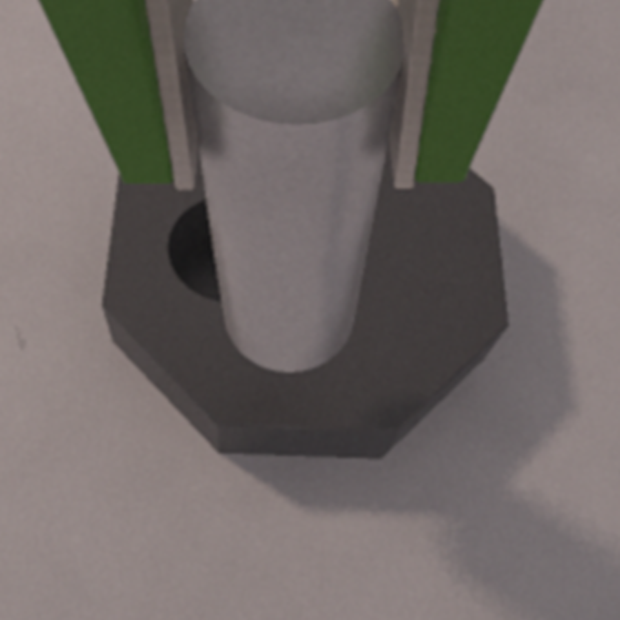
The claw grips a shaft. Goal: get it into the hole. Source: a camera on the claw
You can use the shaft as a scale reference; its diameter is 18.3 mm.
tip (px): (289, 311)
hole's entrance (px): (230, 247)
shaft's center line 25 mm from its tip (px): (291, 213)
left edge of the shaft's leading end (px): (224, 308)
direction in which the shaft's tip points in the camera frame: [-0.04, 0.40, 0.92]
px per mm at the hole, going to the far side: 4.9
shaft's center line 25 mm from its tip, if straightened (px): (305, 211)
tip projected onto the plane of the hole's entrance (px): (280, 368)
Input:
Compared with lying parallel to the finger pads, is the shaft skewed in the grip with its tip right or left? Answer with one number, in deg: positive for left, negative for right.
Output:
1
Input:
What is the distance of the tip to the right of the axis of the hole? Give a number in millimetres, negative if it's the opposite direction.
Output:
10
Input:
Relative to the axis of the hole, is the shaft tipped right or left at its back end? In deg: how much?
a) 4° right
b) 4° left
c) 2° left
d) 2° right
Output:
b
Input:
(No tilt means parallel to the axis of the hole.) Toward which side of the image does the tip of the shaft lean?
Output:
Right
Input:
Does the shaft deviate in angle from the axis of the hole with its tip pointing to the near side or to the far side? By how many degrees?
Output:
1° to the far side
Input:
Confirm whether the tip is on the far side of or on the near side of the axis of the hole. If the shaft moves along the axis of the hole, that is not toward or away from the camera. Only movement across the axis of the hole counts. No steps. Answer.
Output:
near side
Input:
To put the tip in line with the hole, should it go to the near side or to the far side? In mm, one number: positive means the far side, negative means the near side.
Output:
22
